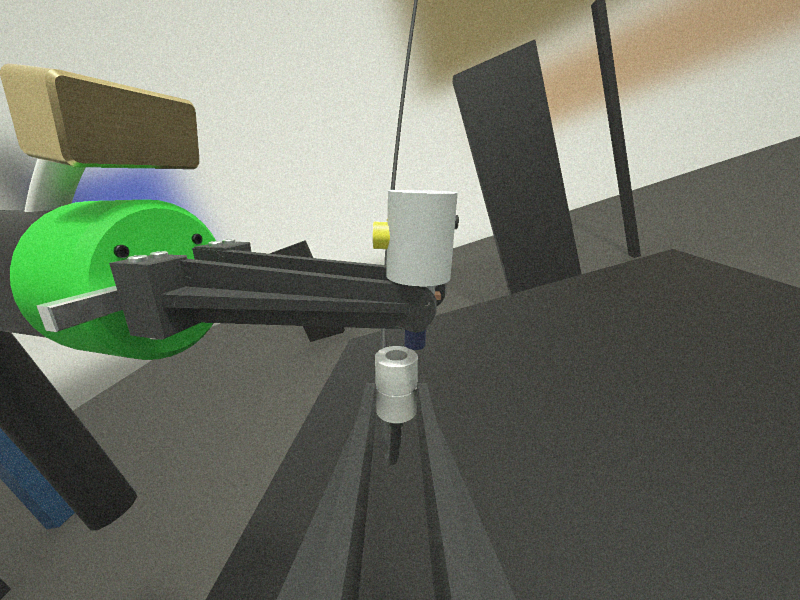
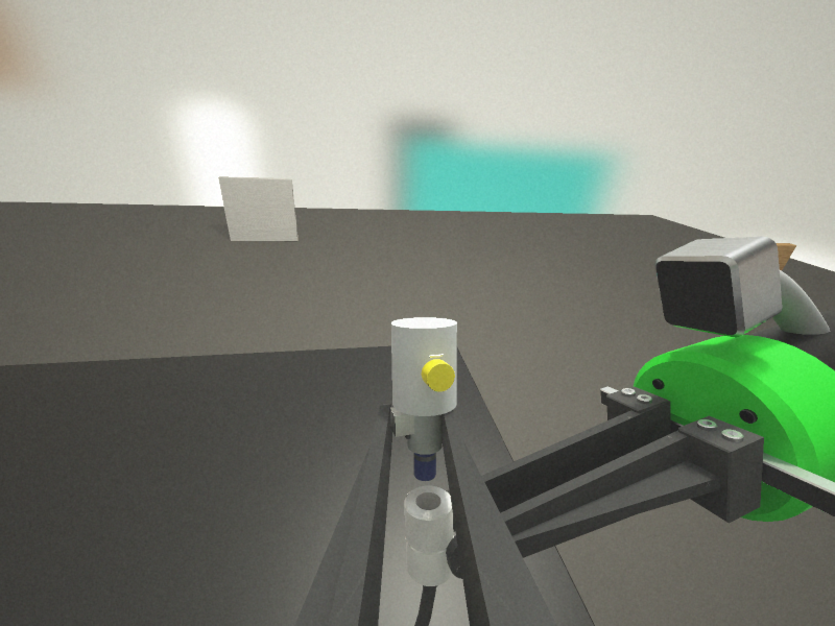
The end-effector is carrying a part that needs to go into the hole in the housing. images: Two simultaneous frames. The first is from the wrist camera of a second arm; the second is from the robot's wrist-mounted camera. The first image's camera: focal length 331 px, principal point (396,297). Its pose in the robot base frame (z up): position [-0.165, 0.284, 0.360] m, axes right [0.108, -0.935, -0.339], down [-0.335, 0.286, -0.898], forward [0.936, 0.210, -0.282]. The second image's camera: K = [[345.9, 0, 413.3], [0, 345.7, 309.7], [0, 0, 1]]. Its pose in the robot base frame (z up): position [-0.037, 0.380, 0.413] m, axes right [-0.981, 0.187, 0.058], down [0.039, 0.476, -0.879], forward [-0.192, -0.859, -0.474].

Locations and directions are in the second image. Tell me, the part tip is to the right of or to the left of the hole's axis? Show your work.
Tip at (425,474), hole at (428,500)
Gap along the axis ≈ 4.6 mm
Pushed straight in, it lands at (425,487)
Its miss has a component of 2.5 px left
Scale that way ≈ 3.05 px/mm
Offset = 2.5 / 3.05 = 0.8 mm
Answer: left
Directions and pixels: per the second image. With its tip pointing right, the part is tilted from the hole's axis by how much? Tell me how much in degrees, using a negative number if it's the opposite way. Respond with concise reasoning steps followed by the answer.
Tip at (425,474)
50 mm back along its center line: (423,327)
If it were straight, that would be at (420,329)
The difference has a component of 3.7 px right
At about 3.18 px/mm, that's 3.7 / 3.18 = 1.2 mm
Its back end leans asin(1.2 / 50) = 1° that way, so its tip points left
Answer: -1
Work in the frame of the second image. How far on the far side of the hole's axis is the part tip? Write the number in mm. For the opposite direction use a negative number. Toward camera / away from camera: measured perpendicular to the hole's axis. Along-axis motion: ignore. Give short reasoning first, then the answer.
The second image: tip at (425,474), hole at (428,500)
The first image: tip at (414,345), hole at (396,355)
Let g be the gap along the axis, d the offset away from the second image's camera, and s the offset to the right in the second image
s ≈ -0.8 mm
In the second image it looks 7.7 mm out along the axis: 0.79 g + 0.62 d = 7.7
In the first image it looks 6.5 mm across the axis (right is positive): 0.95 d - 0.32 s = 6.5
Solving: g = 4.6 mm, d = 6.6 mm
Answer: 6.6
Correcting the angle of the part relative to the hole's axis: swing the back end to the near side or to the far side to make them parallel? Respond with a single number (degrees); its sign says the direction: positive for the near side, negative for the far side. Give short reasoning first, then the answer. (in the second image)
If it were straight, the part would be seen about 55° from end-on
It's seen about 57° from end-on
Its back end leans 57 - 55 = 2° to the far side, so its tip points to the near side
Answer: 2
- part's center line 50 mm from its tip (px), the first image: (422,197)
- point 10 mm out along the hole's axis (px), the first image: (396,329)
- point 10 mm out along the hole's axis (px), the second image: (427,472)
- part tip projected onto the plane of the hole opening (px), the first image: (414,356)
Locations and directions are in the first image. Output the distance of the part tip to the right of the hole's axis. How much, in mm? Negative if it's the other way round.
6.5
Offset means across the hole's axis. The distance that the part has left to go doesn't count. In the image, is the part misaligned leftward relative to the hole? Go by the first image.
No
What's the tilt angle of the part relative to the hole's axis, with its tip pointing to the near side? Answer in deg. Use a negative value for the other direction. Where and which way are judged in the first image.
-2
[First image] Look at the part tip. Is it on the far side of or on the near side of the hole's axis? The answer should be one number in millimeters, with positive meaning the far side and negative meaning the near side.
-1.1
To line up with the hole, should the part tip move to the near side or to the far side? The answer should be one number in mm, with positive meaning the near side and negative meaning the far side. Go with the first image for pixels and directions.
-1.1
